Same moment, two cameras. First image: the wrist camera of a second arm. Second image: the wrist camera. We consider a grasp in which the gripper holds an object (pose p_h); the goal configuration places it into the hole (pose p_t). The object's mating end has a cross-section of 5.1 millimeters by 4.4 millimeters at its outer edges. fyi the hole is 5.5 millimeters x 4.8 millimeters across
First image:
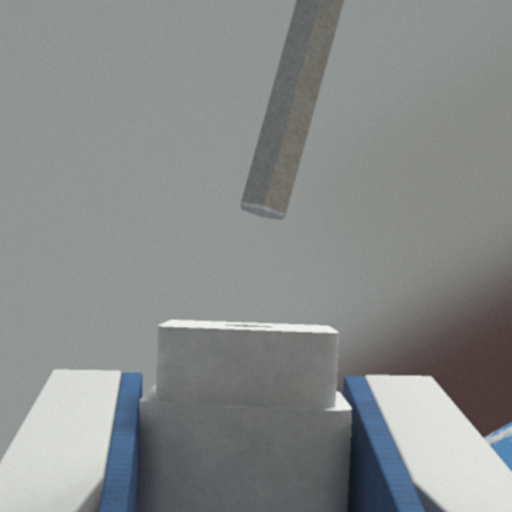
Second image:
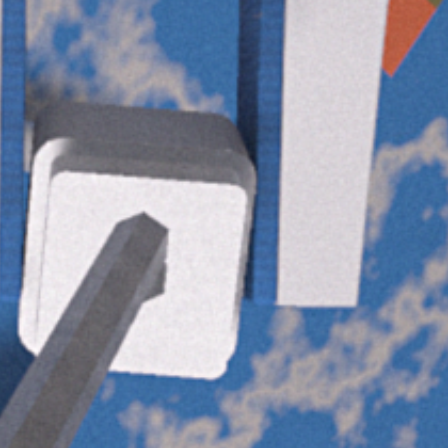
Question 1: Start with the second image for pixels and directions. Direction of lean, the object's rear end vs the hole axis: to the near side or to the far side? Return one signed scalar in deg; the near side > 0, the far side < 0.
-3.1

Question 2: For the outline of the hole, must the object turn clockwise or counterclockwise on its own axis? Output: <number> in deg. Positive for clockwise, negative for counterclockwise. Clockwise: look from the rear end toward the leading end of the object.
+1.6

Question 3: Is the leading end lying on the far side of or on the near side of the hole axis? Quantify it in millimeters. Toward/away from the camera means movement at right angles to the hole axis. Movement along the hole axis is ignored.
6.3 mm to the near side

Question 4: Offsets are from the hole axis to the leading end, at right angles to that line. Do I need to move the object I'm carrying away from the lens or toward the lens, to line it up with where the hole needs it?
I need to move it away from the lens.

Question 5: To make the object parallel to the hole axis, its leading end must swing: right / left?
Left
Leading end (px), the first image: (262, 213)
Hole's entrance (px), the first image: (248, 325)
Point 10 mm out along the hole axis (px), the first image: (252, 226)
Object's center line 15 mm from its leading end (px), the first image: (302, 63)
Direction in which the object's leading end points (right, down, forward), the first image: [-0.26, 0.96, -0.06]
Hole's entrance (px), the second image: (139, 276)
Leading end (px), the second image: (142, 238)
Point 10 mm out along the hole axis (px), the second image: (144, 309)
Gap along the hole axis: 11.0 mm
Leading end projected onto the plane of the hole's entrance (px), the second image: (136, 206)
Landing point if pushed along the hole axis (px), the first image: (257, 328)

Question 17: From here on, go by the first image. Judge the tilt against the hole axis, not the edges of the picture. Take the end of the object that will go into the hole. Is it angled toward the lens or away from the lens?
Toward the lens

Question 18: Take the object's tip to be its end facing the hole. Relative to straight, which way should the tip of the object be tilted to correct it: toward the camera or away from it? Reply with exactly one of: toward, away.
away
